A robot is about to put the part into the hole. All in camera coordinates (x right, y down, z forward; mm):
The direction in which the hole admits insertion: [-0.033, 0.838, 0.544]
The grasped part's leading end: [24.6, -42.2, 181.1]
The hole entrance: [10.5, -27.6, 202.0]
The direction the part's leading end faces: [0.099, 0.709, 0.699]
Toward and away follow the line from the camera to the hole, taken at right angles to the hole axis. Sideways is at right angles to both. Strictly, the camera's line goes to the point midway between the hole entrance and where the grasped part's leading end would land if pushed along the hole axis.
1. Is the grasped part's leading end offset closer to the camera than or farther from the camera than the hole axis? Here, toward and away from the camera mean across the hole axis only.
Closer

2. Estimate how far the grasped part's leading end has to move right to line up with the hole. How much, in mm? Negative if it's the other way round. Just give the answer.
-14.3

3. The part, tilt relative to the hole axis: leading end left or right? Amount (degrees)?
6 deg right

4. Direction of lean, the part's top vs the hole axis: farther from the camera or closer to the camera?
Closer
